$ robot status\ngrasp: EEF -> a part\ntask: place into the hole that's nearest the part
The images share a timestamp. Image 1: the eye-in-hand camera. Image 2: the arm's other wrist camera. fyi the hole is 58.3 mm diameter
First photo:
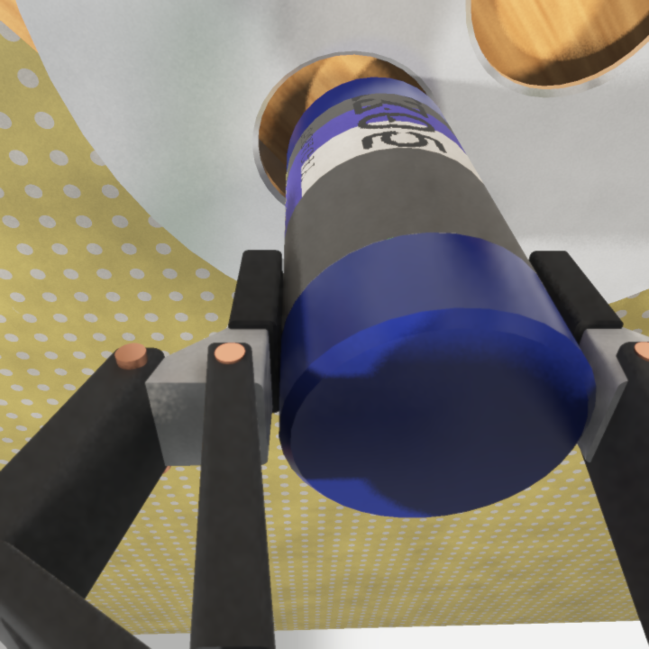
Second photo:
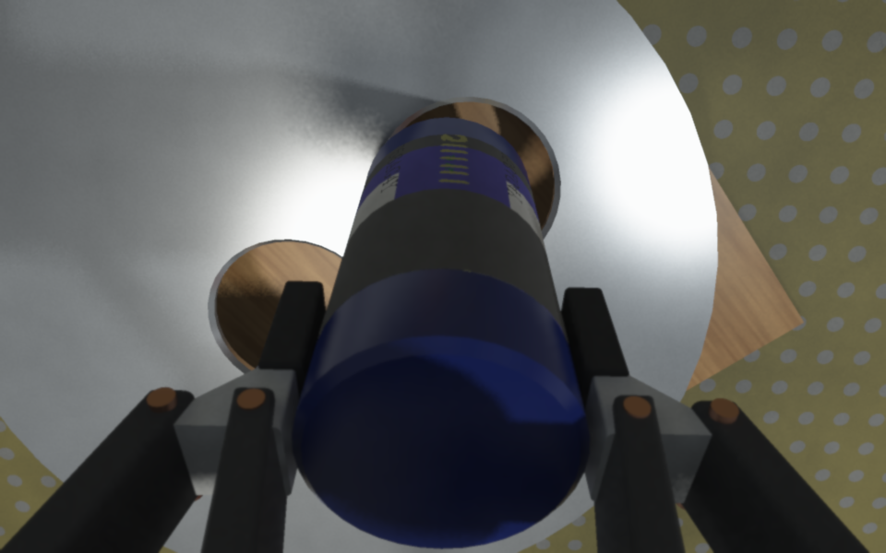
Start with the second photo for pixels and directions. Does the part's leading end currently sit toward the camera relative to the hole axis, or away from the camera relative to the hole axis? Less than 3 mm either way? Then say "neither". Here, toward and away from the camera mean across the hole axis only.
neither
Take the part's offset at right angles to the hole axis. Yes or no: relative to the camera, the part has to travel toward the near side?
No
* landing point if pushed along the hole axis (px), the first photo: (367, 151)
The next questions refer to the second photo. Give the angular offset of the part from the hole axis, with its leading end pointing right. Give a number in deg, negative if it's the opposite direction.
1
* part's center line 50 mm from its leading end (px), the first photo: (389, 245)
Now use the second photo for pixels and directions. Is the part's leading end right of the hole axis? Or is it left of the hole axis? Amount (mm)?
left, 6.3 mm
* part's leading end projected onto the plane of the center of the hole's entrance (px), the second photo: (447, 190)
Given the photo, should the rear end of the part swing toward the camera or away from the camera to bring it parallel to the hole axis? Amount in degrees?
toward, 8 degrees
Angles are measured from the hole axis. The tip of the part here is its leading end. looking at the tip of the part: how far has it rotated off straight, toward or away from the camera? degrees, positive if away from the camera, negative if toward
-8°
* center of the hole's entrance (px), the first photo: (348, 149)
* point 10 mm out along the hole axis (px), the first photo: (349, 166)
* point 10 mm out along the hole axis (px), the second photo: (467, 202)
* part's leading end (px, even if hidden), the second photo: (447, 195)
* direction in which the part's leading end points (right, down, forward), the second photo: [0.02, -0.53, 0.85]
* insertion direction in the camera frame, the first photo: [-0.03, -0.75, 0.66]
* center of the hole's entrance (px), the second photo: (466, 193)
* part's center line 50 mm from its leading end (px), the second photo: (445, 279)
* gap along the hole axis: 6.0 mm
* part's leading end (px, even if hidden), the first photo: (369, 161)
